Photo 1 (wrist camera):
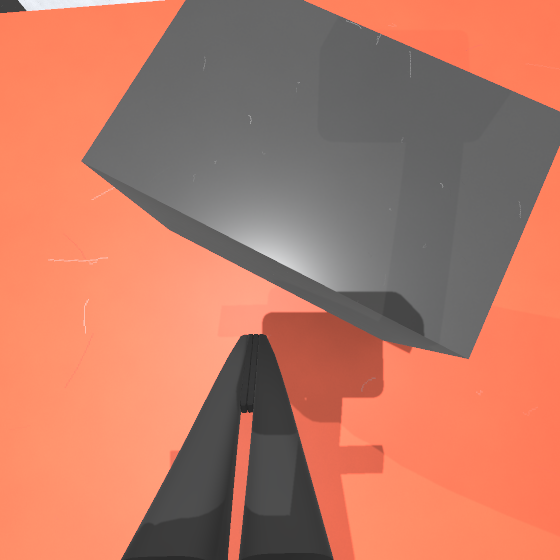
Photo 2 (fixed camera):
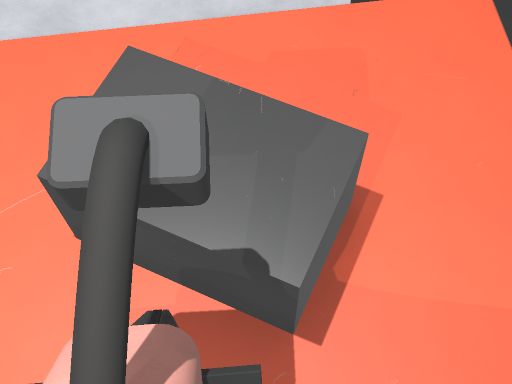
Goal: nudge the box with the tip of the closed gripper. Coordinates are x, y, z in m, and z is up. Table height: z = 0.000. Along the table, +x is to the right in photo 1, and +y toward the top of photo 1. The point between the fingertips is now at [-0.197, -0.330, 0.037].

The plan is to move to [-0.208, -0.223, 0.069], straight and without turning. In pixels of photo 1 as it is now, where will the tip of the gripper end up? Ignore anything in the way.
[219, 53]

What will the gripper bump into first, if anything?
The box

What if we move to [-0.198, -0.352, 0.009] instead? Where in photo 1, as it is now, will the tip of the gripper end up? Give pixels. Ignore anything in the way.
[255, 376]

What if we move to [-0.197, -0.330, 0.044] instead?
[252, 338]

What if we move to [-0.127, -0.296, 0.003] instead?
[383, 272]

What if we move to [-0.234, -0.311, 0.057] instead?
[149, 290]

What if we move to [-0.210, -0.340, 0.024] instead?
[228, 356]

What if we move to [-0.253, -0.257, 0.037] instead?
[137, 179]
